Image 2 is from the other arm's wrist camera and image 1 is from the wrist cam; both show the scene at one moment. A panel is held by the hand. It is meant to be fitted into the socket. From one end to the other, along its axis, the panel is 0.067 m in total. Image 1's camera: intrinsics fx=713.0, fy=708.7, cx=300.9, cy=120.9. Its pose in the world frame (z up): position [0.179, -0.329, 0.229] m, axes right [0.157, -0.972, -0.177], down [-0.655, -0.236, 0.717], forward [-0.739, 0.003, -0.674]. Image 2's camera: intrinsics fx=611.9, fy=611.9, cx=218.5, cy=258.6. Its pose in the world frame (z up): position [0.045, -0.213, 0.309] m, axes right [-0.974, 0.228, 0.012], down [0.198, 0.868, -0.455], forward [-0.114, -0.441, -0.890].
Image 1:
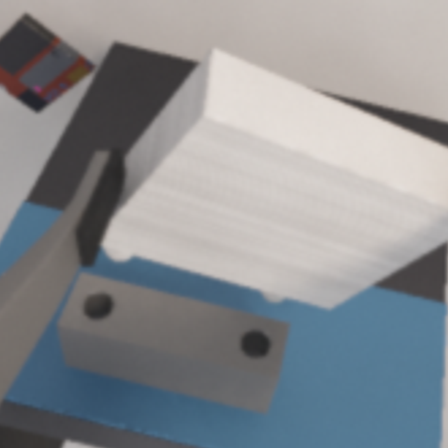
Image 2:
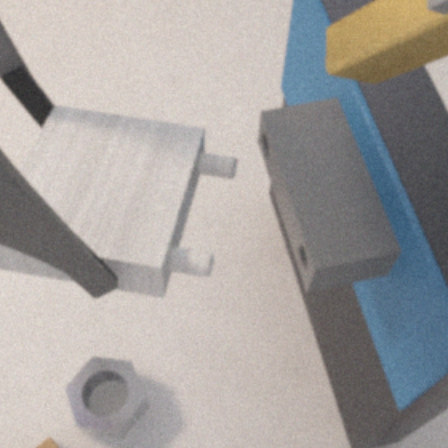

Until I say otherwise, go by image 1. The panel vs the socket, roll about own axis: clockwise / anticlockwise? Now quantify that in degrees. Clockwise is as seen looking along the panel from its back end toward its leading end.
anticlockwise, 11°
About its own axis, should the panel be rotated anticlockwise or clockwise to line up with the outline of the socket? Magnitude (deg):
clockwise, 11°
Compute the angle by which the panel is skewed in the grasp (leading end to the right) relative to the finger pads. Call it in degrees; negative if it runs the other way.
-32
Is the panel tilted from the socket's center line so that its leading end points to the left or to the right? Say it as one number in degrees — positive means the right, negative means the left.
-24
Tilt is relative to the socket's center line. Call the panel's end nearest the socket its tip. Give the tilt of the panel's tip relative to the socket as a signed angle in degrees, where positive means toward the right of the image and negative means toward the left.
-24°
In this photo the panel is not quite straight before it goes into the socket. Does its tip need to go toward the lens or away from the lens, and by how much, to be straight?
Toward the lens, 5°
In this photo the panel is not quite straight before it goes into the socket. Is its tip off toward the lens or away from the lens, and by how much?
Away from the lens, 5°
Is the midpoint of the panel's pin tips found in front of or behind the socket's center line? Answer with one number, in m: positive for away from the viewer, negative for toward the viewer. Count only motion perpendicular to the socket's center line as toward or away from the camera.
+0.006
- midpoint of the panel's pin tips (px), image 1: [198, 269]
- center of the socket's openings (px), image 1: [176, 324]
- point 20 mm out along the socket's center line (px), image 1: [179, 287]
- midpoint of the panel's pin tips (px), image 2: [224, 214]
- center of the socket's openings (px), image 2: [283, 199]
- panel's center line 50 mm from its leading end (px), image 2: [75, 189]
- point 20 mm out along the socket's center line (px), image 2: [221, 211]
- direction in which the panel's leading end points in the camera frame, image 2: [0.98, 0.17, -0.08]
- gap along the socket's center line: 0.018 m
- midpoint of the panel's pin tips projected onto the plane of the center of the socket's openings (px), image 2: [278, 203]
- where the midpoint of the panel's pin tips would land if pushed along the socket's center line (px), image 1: [195, 302]
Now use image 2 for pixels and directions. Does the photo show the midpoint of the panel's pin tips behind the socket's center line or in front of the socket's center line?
behind
